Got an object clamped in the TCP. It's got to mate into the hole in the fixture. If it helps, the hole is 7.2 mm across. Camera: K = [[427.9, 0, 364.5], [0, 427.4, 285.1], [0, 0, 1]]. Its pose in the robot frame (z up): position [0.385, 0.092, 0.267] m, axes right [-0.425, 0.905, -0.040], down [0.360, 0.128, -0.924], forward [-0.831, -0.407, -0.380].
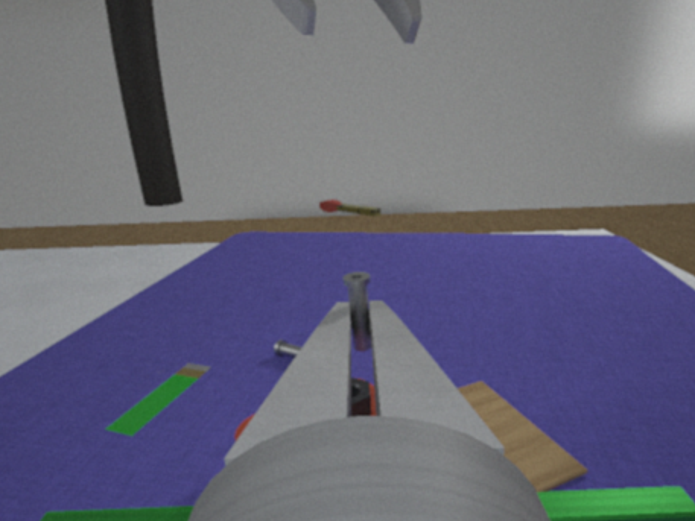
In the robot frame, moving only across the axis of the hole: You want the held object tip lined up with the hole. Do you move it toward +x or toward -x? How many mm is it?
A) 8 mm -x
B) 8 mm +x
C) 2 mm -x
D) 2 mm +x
B
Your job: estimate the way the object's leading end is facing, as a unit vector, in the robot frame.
[-0.01, 0.04, -1.00]
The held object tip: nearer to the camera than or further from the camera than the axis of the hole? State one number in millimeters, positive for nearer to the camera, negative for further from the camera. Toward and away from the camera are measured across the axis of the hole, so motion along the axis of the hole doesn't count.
-6
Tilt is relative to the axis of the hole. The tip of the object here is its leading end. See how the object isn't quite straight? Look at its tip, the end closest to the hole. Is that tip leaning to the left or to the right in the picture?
Right
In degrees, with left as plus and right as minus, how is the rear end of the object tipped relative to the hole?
+2°
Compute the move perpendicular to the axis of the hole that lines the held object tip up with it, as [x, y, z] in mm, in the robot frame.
[7.6, -2.3, 0.0]
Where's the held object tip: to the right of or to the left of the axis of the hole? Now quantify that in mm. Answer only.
right, 6 mm
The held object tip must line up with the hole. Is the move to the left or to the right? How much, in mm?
left, 6 mm
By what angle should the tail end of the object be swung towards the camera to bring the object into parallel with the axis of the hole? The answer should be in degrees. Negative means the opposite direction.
0
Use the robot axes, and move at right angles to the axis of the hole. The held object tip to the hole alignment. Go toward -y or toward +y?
-y
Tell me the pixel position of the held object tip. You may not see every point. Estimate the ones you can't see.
(362, 346)
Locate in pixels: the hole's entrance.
(349, 390)
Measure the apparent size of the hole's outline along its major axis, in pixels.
21 px
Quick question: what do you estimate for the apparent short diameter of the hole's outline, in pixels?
12 px
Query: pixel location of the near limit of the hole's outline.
(349, 396)
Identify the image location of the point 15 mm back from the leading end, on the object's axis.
(359, 307)
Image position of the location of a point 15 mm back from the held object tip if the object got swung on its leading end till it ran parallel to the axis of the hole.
(361, 307)
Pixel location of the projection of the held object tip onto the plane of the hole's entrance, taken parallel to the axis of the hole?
(364, 379)
